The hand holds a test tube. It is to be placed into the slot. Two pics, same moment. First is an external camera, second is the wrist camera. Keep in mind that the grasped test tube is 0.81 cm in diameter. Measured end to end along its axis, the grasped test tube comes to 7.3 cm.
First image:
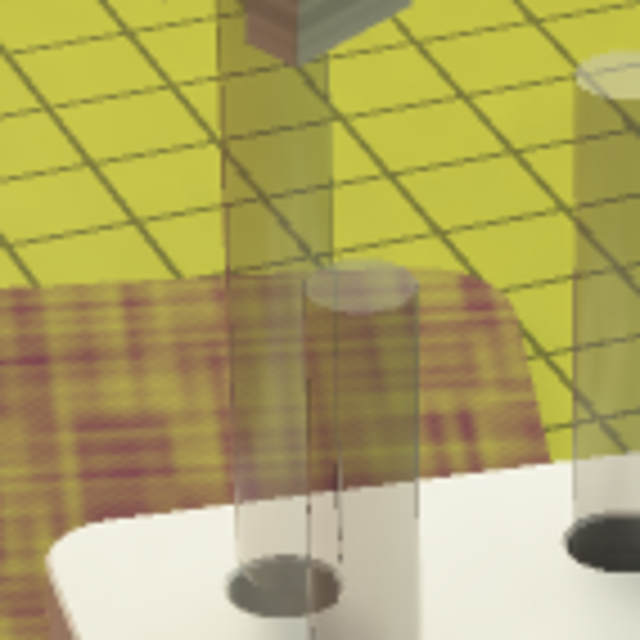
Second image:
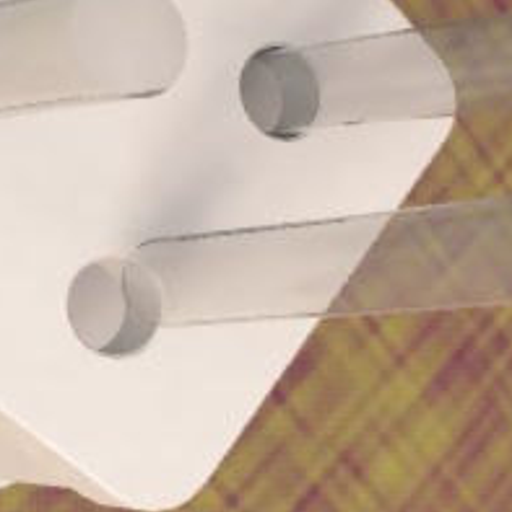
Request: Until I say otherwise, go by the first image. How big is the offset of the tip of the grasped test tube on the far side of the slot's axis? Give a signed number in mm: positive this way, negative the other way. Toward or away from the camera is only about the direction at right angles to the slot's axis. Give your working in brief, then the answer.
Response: The first image: tip at x=289, y=564, slot at x=284, y=586
The second image: tip at x=158, y=283, slot at x=118, y=306
Let g be the gap along the axis, d the offset away from the first image's camera, and s the offset to the right in the first image
s ≈ 0.4 mm
In the first image it looks 1.7 mm out along the axis: 0.86 g + 0.51 d = 1.7
In the second image it looks 3.3 mm out along the axis: 0.48 g - 0.7 d - 0.53 s = 3.3
Solving: g = 3.5 mm, d = -2.6 mm
=> -2.6

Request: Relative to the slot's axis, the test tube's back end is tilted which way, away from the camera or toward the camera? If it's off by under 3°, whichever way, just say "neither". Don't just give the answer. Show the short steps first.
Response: If it were straight, the test tube would be seen about 59° from end-on
It's seen about 54° from end-on
Its back end leans 59 - 54 = 5° toward the camera, so its tip points away from the camera
=> Toward
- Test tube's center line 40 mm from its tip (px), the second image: x=479, y=253
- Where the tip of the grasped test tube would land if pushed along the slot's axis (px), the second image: x=137, y=284
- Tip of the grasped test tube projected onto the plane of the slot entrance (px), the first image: x=290, y=604
